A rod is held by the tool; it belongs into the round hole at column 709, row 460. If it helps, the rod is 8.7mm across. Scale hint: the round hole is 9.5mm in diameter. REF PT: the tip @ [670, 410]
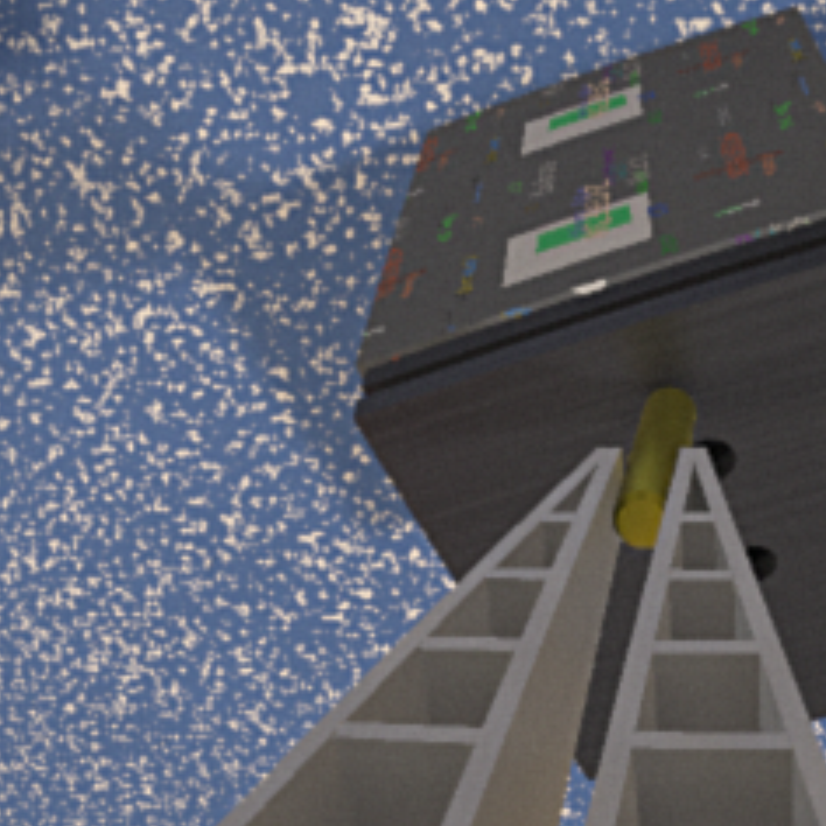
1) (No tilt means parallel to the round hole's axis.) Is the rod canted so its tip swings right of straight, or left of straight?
Right

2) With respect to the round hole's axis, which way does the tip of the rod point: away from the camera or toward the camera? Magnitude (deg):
away, 15.5°

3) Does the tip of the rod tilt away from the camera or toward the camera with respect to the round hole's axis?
away

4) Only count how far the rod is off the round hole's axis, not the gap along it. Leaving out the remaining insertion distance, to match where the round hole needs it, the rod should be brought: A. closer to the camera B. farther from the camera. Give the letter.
B

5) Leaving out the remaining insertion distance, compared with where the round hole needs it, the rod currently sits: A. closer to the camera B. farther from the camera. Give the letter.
A

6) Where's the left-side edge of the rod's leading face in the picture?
[650, 411]

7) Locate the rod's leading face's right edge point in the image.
[691, 408]

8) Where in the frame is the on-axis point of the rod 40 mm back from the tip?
[644, 516]

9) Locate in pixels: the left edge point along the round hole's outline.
[682, 464]

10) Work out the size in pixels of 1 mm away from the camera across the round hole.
4.5

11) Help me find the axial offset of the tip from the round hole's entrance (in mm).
3.0 mm

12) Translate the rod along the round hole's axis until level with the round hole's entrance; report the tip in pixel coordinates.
[669, 399]

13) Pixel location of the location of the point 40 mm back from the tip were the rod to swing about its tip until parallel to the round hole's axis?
[687, 576]

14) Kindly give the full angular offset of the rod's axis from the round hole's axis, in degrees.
16.8°

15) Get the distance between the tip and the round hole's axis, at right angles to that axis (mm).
15.1 mm
